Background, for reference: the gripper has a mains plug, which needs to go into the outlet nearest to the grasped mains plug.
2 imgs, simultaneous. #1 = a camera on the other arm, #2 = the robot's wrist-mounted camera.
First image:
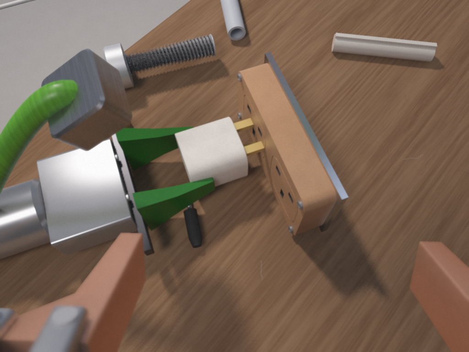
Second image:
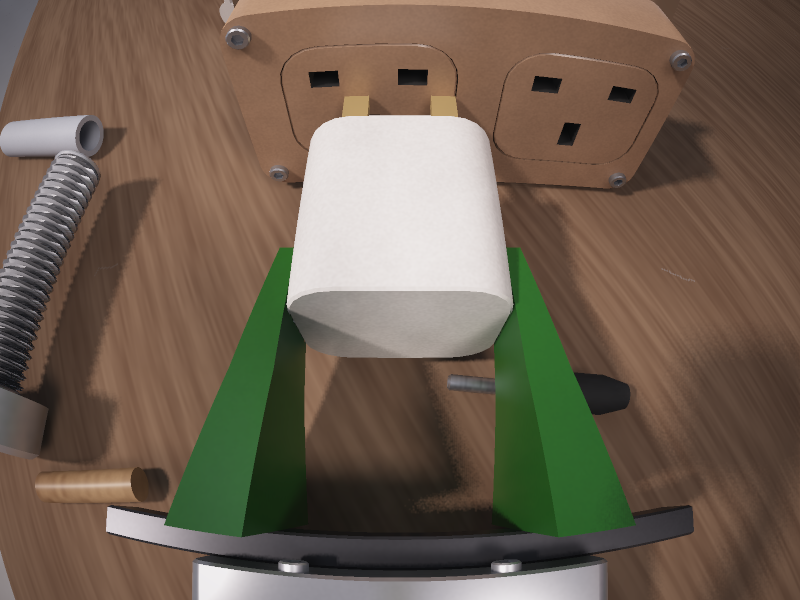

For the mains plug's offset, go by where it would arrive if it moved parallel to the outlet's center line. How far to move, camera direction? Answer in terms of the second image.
7.0 mm toward the camera.
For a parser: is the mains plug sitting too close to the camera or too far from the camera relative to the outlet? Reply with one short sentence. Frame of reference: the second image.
It is too far from the camera.
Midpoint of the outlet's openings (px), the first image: (254, 127)
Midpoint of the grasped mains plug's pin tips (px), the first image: (257, 140)
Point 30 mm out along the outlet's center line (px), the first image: (217, 138)
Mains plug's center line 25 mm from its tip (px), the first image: (227, 150)
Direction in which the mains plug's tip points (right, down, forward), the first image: [0.94, -0.32, 0.14]
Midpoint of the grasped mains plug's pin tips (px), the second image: (400, 126)
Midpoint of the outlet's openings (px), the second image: (369, 106)
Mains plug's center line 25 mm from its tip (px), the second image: (400, 196)
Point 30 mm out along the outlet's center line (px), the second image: (364, 192)
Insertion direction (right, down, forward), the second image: [0.00, -0.90, 0.43]
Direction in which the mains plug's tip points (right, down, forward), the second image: [0.00, -0.90, 0.43]
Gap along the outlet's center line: 0.2 mm
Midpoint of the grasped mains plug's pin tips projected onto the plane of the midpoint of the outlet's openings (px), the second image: (400, 126)
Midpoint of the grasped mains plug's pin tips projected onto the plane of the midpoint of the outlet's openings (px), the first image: (257, 140)
